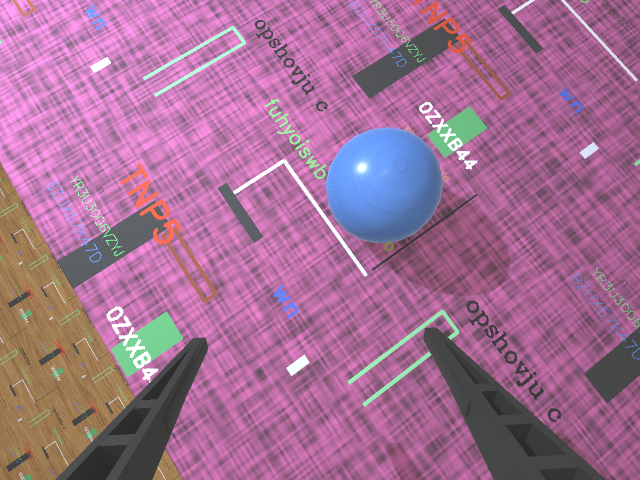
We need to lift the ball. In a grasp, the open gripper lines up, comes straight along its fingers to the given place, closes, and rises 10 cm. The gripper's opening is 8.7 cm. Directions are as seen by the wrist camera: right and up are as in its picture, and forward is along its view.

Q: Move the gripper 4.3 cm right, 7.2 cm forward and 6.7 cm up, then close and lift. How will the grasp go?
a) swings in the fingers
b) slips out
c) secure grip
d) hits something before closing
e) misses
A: c

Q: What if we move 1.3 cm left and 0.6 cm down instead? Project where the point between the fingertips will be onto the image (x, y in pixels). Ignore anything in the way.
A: (284, 353)

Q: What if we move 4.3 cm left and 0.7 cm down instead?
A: (209, 356)
